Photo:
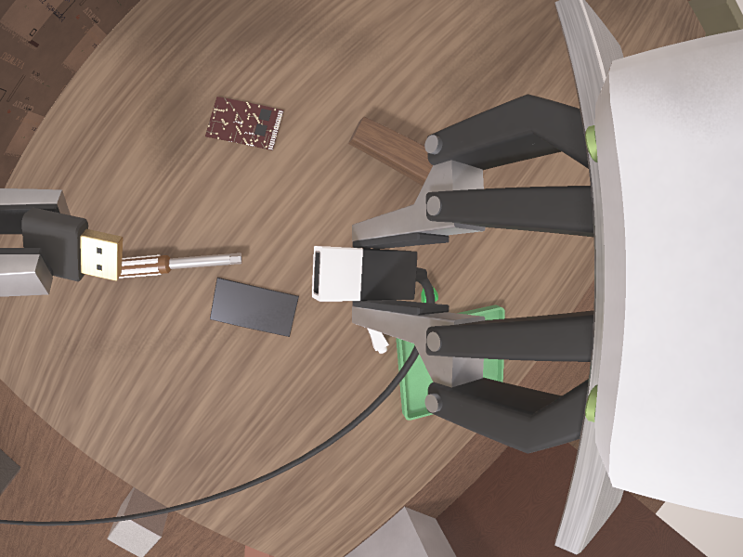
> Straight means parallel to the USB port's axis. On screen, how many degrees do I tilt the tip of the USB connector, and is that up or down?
10°, up
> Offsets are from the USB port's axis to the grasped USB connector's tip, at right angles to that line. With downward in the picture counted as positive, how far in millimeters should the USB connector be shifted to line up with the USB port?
+2.9 mm
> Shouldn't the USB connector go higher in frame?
No
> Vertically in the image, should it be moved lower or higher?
Lower
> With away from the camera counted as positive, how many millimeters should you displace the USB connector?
2.4 mm
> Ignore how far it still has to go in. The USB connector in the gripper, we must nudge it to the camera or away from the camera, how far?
Away from the camera, 2.4 mm.
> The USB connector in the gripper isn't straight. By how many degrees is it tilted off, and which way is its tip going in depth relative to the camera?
2°, tip toward the camera
